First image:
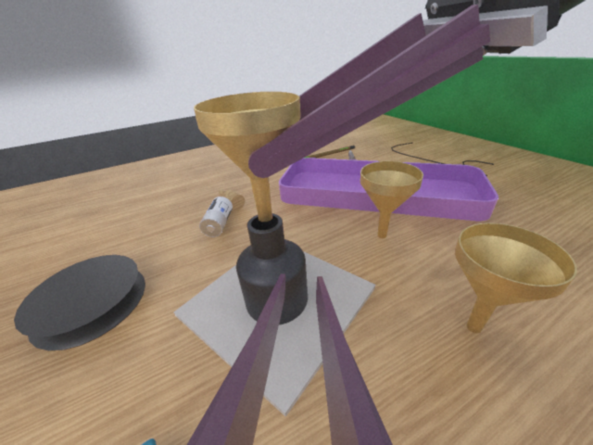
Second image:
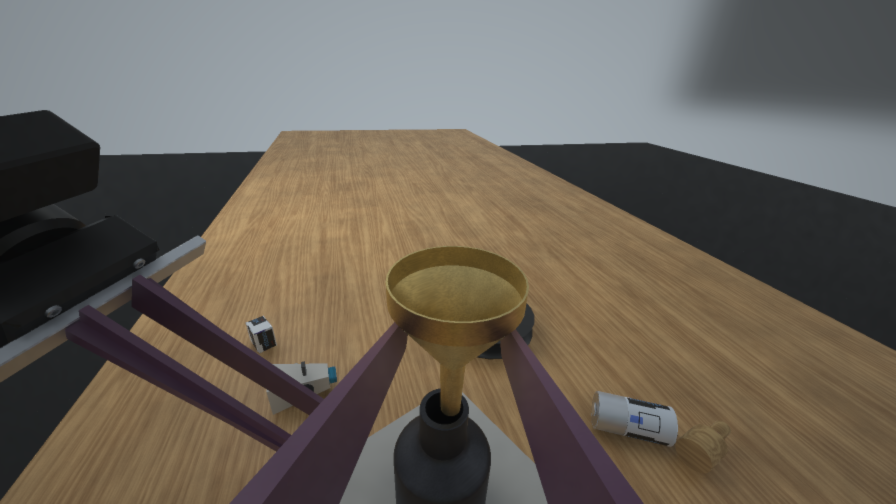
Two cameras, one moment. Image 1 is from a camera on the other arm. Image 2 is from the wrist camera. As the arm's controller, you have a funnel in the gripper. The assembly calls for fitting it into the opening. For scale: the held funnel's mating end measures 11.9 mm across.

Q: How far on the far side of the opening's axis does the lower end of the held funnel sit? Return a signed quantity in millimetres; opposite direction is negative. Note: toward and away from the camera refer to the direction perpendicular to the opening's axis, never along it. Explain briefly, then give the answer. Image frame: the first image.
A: The first image: tip at (265, 217), opening at (264, 222)
The second image: tip at (450, 407), opening at (444, 407)
Let g be the gap along the axis, d the offset away from the first image's camera, and s the offset to the right in the first image
s ≈ 1.1 mm
In the first image it looks 2.9 mm out along the axis: 0.83 g + 0.55 d = 2.9
In the second image it looks 3.0 mm across the axis (right is positive): 1.0 d - 0.01 s = 3.0
Solving: g = 1.5 mm, d = 3.0 mm
So: +3.0
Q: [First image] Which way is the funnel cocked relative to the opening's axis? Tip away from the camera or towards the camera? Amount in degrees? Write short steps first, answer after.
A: If it were straight, the funnel would be seen about 57° from end-on
It's seen about 57° from end-on
Its upper end leans 57 - 57 = 0°
So: 0 degrees
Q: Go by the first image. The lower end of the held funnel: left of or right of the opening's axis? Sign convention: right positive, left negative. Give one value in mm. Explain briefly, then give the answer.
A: Tip at (265, 217), opening at (264, 222)
Gap along the axis ≈ 1.5 mm
Pushed straight in, it lands at (265, 219)
Its miss has a component of 1.6 px right
Scale that way ≈ 1.47 px/mm
Offset = 1.6 / 1.47 = 1.1 mm
So: +1.1
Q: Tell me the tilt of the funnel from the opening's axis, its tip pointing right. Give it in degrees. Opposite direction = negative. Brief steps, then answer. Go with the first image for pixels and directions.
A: Tip at (265, 217)
50 mm back along its center line: (254, 146)
If it were straight, that would be at (254, 146)
The difference has a component of 0.0 px left
At about 1.73 px/mm, that's 0.0 / 1.73 = 0.0 mm
Its upper end leans asin(0.0 / 50) = 0° that way
So: 0
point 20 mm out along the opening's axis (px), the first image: (260, 196)
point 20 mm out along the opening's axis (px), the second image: (445, 378)
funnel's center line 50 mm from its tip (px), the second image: (454, 327)
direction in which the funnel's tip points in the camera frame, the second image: [-0.03, 0.89, 0.46]
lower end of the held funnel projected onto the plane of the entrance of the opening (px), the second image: (450, 409)
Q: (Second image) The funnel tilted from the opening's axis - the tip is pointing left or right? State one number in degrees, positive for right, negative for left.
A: 0
